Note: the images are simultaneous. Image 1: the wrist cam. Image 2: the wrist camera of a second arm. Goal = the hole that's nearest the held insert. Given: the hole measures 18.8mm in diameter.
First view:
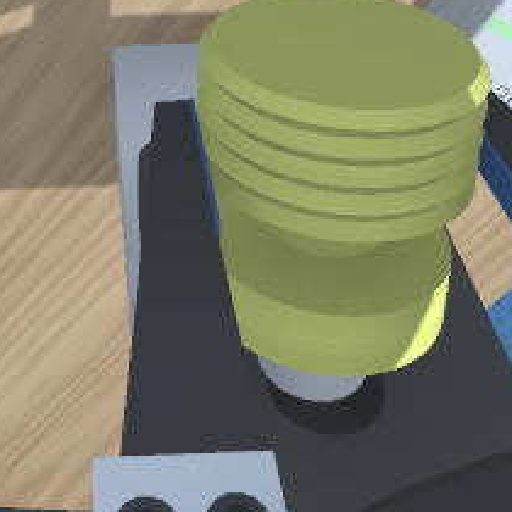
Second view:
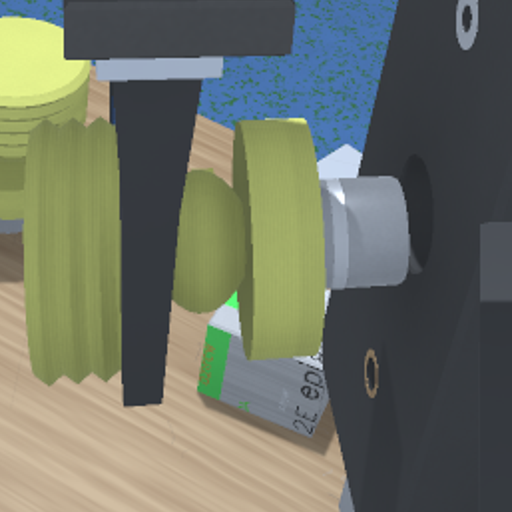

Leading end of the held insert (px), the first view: (311, 361)
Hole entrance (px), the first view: (324, 382)
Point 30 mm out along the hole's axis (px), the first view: (338, 245)
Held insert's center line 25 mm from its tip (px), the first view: (323, 236)
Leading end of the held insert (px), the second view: (397, 229)
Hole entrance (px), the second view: (414, 213)
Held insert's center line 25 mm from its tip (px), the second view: (247, 238)
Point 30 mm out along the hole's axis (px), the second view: (237, 213)
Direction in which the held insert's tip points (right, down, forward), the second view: [0.99, -0.03, 0.16]
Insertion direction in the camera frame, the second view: [0.97, 0.04, 0.24]
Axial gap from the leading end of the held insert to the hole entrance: 3.1 mm
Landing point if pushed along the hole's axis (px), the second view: (415, 229)
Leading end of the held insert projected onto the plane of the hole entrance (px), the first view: (309, 374)

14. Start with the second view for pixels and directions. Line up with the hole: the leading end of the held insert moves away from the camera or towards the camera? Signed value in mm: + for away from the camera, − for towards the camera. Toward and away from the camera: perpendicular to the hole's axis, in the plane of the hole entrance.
0.5

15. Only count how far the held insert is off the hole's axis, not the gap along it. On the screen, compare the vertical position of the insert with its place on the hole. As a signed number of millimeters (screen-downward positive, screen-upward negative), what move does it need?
-2.6 mm

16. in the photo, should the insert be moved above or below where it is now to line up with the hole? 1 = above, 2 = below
1

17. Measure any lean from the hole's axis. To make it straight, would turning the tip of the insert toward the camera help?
No
